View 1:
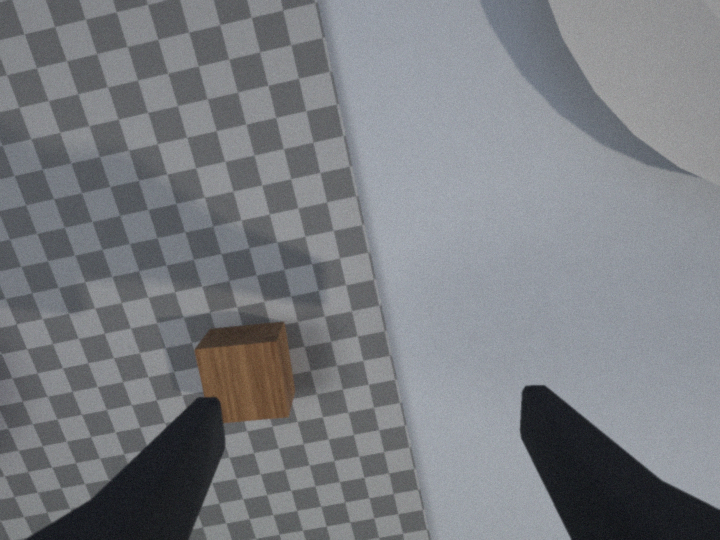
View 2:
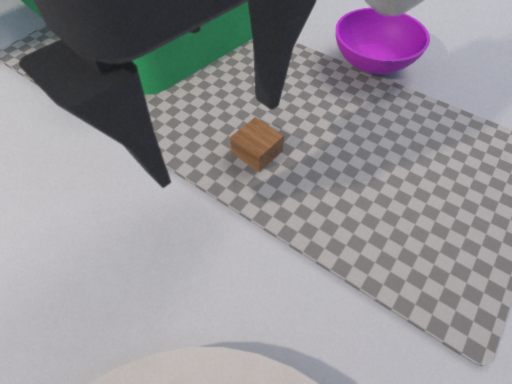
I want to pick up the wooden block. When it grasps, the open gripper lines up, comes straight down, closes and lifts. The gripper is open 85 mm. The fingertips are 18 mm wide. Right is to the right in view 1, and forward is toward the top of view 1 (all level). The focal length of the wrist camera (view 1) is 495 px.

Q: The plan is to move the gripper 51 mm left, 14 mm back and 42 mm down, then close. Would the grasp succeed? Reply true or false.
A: false
